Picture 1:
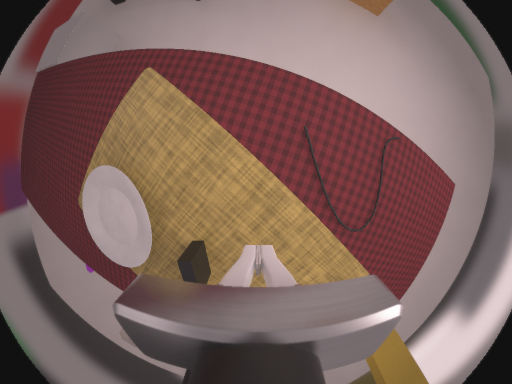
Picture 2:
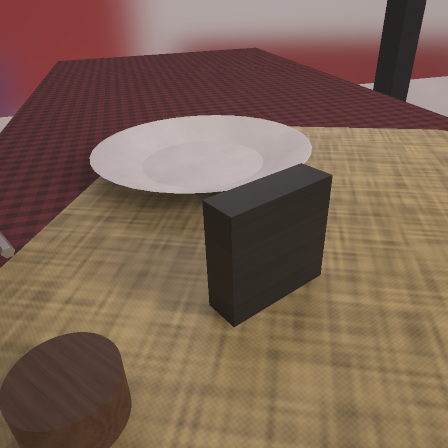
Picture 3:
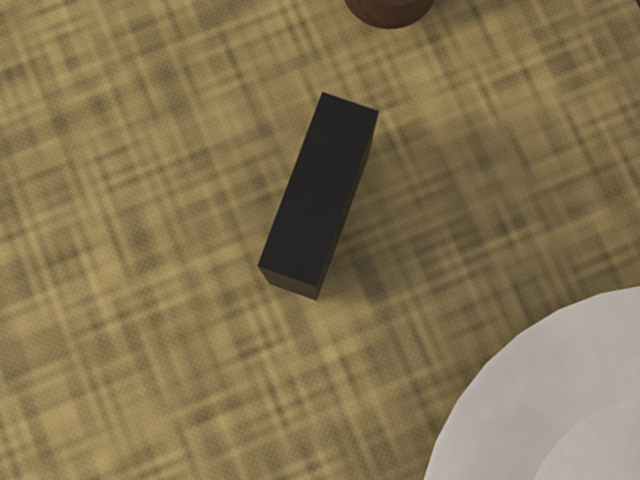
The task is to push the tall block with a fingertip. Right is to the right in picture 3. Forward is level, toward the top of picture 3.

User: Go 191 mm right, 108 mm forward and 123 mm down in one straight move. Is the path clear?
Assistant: No.
